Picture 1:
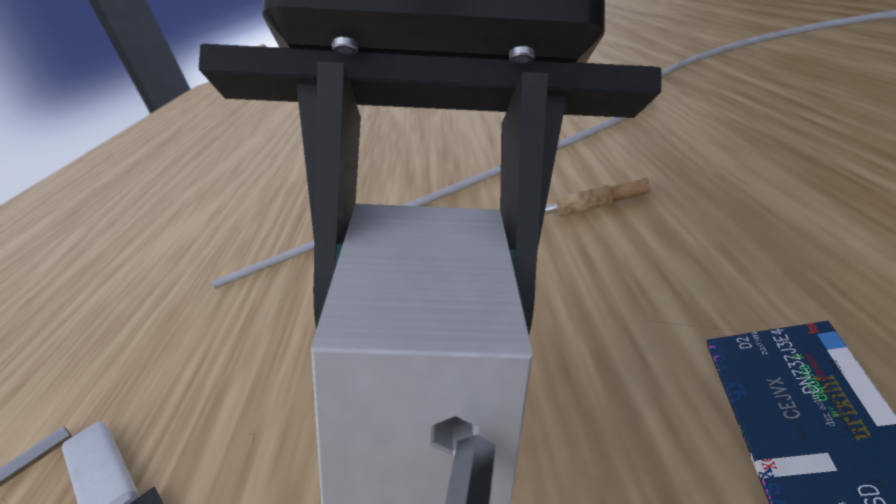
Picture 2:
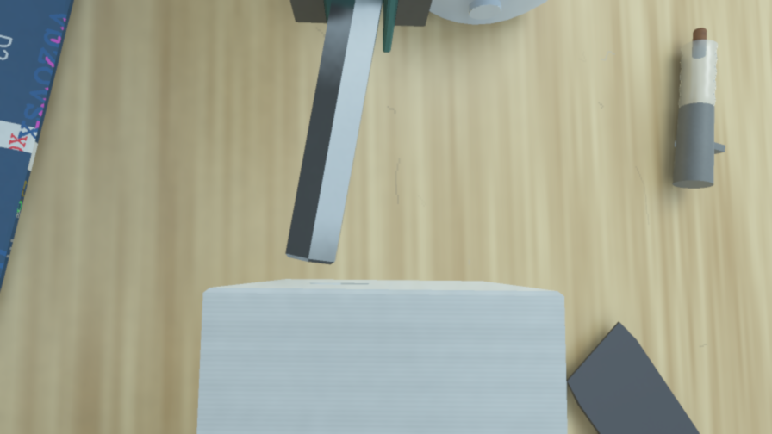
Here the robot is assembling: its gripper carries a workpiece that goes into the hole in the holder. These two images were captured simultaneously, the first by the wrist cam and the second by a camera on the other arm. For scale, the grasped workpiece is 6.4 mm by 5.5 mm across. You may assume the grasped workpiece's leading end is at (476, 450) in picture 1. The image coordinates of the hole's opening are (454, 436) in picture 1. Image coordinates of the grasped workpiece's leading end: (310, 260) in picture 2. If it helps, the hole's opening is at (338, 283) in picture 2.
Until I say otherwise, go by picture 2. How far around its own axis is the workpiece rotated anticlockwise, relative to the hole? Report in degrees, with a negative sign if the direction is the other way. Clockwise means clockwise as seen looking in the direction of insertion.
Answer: 3
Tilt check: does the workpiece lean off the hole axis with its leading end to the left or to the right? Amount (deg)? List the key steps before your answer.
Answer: Leading end at (310, 260)
30 mm back along its center line: (357, 2)
If it were straight, that would be at (316, 7)
The difference has a component of 40.5 px to the right
At about 8.61 px/mm, that's 40.5 / 8.61 = 4.7 mm
Its tail end leans asin(4.7 / 30) = 9° that way, so its leading end points to the left
Answer: 9° left
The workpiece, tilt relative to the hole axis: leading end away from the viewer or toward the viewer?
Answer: Away
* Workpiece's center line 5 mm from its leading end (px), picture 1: (472, 474)
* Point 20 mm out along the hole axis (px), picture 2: (341, 111)
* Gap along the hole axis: 2.6 mm
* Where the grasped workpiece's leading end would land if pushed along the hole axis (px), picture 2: (310, 283)
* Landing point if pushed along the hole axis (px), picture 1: (475, 436)
